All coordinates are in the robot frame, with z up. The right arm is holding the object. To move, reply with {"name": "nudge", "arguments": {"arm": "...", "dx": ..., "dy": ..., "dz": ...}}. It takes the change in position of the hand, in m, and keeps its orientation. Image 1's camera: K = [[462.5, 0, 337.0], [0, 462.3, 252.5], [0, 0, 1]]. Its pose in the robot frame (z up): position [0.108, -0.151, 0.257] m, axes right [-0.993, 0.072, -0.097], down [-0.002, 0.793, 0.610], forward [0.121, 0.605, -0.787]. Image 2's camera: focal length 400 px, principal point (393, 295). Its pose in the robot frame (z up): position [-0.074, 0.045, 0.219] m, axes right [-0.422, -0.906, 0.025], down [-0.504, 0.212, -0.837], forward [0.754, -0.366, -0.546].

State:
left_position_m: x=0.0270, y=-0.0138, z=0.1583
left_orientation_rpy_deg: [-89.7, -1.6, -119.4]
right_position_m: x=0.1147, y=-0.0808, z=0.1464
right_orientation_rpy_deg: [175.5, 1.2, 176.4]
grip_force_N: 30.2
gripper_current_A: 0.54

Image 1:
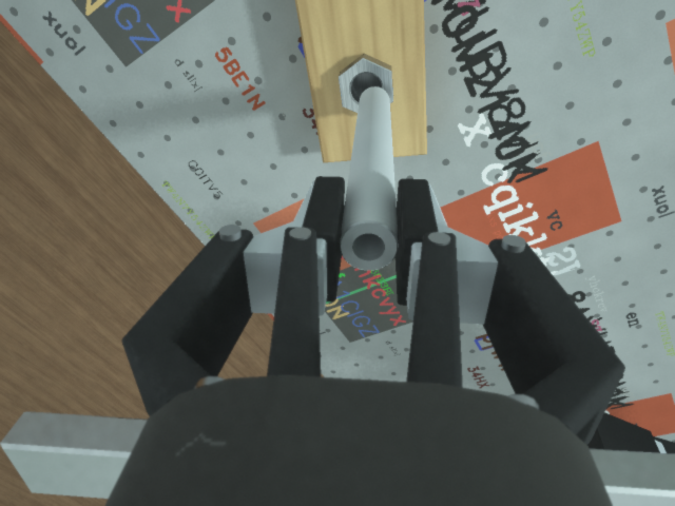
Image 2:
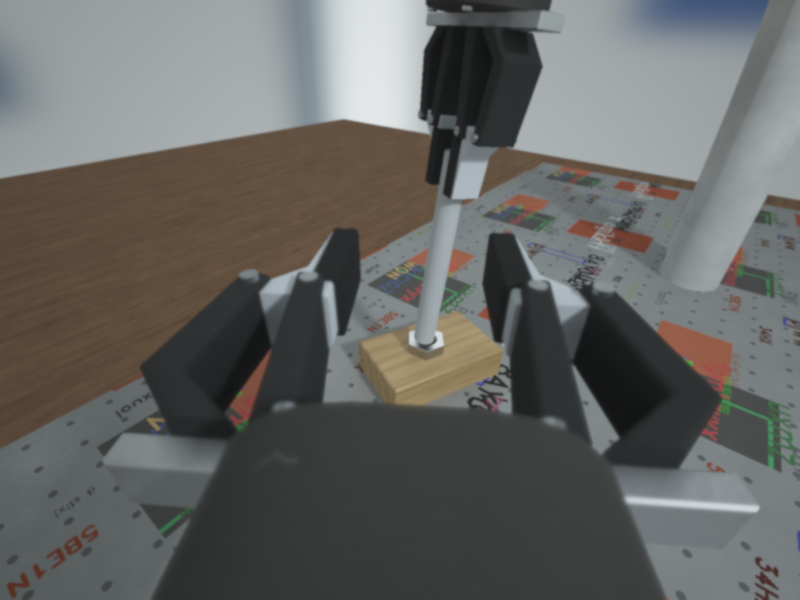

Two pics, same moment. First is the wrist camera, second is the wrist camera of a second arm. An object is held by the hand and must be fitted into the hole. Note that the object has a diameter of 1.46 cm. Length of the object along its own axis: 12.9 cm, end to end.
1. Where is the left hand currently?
x=0.0270, y=-0.0138, z=0.1583
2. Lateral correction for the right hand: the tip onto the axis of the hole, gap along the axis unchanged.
{"name": "nudge", "arguments": {"arm": "right", "dx": 0.0040, "dy": -0.0045, "dz": 0.0000}}
